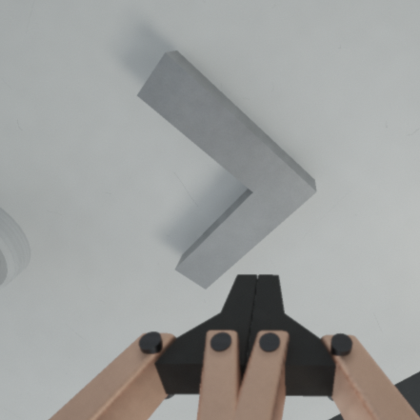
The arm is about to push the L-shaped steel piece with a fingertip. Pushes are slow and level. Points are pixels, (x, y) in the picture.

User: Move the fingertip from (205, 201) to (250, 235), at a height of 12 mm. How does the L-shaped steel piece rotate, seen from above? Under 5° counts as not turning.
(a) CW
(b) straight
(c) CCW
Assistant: c
